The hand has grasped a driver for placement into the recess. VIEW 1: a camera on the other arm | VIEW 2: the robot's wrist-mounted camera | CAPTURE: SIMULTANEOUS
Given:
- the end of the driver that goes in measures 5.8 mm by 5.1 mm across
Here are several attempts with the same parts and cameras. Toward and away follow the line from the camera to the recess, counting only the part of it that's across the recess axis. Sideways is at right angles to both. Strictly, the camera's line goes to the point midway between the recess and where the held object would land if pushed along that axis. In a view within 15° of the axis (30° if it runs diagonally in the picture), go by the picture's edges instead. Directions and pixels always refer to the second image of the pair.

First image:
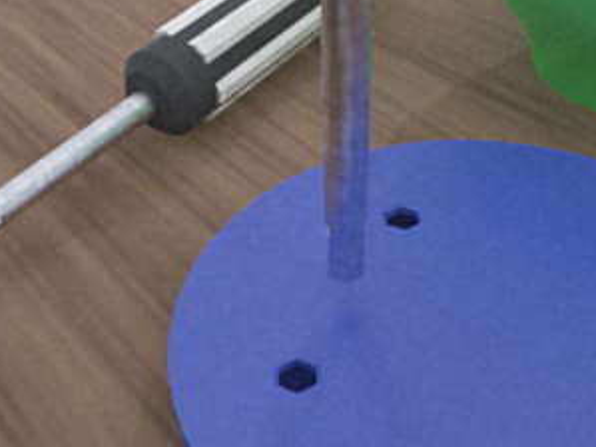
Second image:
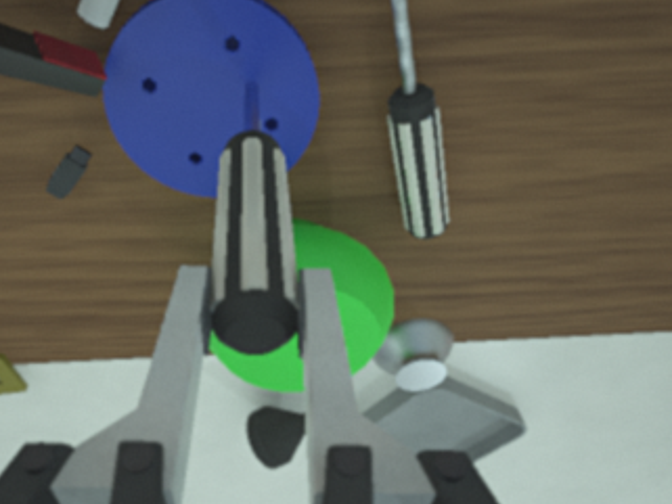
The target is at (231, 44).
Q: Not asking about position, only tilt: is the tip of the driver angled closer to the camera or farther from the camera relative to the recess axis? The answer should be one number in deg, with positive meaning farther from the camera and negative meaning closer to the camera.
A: 0
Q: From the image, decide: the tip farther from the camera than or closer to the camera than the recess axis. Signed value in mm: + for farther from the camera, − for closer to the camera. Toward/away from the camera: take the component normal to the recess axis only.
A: +14.4
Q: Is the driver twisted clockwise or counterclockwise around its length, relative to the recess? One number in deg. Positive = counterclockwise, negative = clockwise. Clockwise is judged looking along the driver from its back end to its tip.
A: -2
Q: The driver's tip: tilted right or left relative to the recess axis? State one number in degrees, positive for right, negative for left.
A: +1
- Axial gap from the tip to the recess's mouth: 5.3 mm

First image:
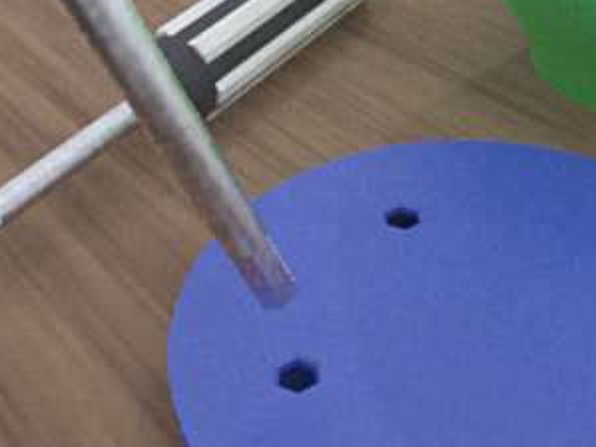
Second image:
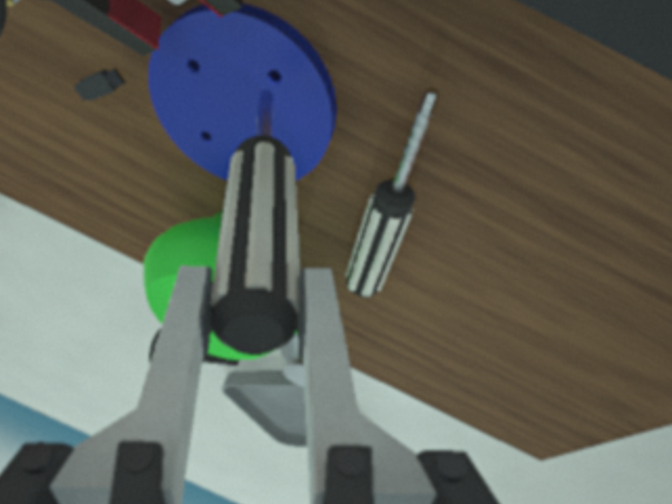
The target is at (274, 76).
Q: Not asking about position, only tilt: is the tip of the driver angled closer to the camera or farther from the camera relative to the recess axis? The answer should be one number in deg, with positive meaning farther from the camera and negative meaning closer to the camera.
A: +18
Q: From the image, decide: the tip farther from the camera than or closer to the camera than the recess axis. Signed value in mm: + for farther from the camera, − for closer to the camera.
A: -1.1
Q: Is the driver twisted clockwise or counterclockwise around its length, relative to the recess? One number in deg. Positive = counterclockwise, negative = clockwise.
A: +15
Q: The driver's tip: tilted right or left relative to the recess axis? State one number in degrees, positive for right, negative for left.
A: -11
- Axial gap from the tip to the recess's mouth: 15.1 mm

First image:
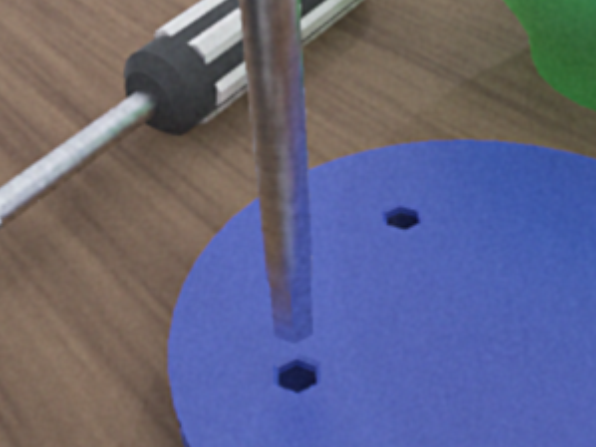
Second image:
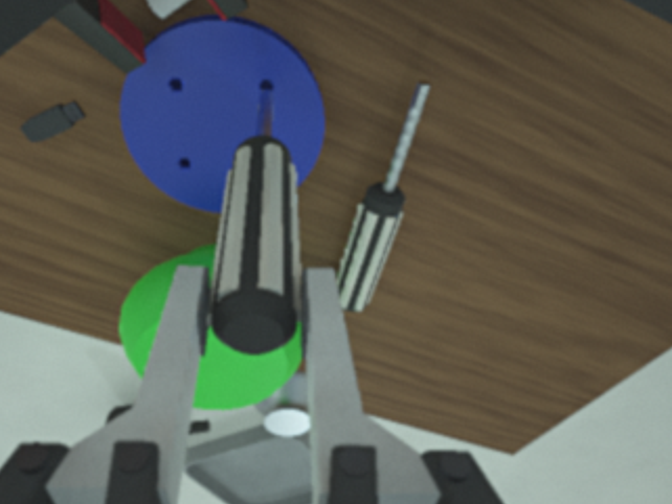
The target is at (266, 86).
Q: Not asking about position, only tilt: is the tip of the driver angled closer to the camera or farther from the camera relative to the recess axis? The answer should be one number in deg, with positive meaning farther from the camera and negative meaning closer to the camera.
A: 0
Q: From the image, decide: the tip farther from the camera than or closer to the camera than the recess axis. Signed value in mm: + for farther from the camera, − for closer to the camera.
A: 0.0
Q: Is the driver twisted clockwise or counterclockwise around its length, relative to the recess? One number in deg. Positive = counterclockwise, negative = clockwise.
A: 0
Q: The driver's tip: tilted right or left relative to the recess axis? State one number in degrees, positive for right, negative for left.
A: 0
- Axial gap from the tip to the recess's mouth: 9.1 mm
